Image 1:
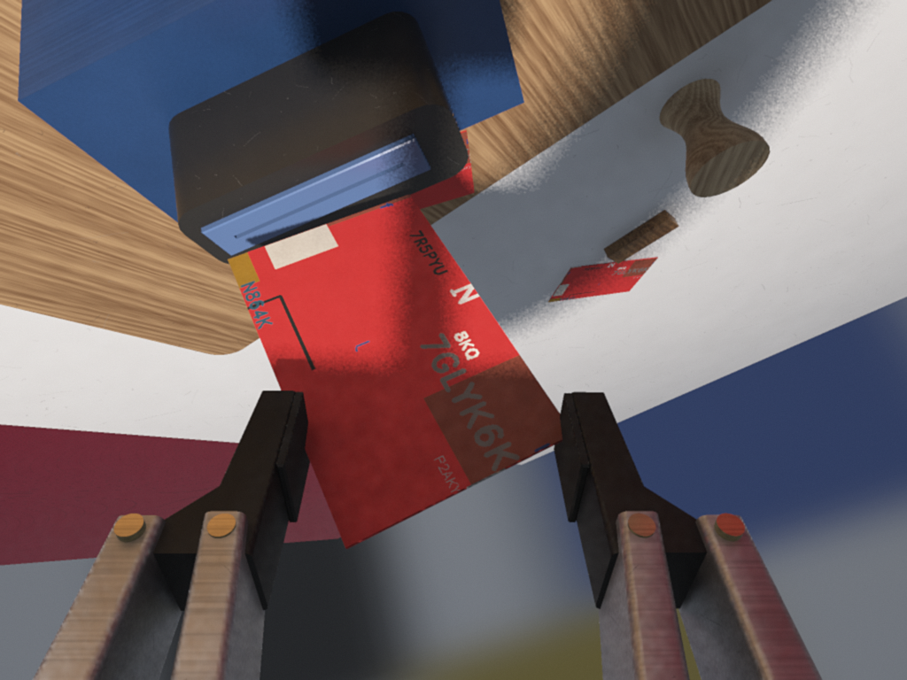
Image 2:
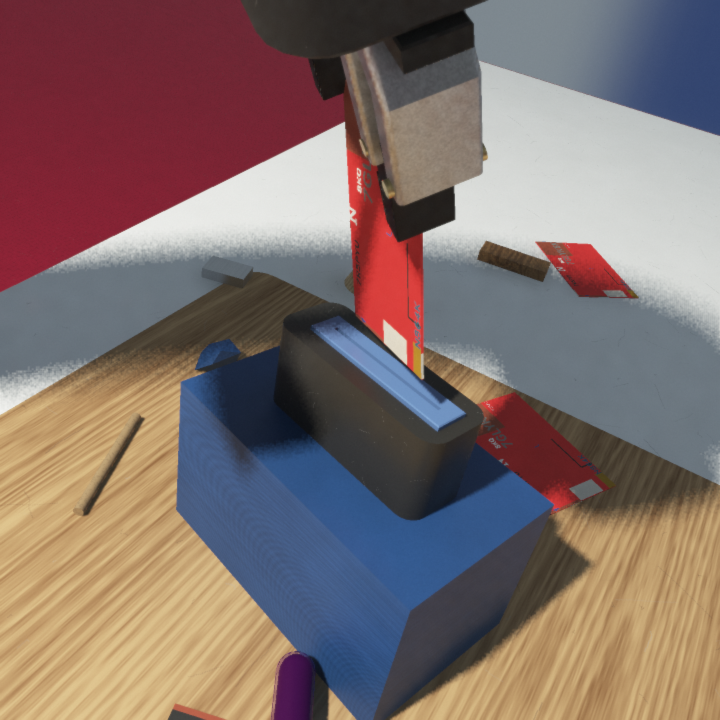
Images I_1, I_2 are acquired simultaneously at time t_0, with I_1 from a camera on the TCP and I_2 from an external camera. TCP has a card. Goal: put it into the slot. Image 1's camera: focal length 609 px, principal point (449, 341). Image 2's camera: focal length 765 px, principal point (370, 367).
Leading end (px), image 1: (322, 226)
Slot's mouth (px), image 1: (317, 201)
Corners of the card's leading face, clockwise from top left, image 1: (232, 257), (404, 195), (405, 197), (233, 259)
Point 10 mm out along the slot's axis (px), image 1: (323, 229)
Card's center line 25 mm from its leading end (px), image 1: (355, 288)
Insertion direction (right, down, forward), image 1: [-0.27, -0.87, 0.41]
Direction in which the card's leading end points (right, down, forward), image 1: [-0.46, -0.74, 0.50]
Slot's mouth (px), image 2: (385, 366)
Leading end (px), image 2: (386, 344)
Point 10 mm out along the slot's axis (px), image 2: (390, 344)
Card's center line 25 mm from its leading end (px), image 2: (384, 279)
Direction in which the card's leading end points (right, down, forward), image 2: [0.04, 0.87, 0.50]
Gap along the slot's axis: 10.1 mm
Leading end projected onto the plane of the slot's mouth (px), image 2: (381, 367)
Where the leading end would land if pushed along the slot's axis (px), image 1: (315, 198)
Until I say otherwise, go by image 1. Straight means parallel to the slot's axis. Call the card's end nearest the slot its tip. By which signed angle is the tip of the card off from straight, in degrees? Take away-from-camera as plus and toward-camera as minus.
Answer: +8.5°
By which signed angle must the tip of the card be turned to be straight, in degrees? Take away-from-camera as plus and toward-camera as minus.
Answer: -8.5°
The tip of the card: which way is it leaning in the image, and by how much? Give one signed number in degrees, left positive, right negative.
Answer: 11.4°
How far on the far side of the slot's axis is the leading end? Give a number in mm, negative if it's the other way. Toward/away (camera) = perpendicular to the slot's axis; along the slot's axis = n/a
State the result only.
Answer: -1.5
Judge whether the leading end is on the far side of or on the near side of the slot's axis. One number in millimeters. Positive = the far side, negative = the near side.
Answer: -1.5
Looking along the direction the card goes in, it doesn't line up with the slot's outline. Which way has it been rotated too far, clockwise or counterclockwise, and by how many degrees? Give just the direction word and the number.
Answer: clockwise 19.3
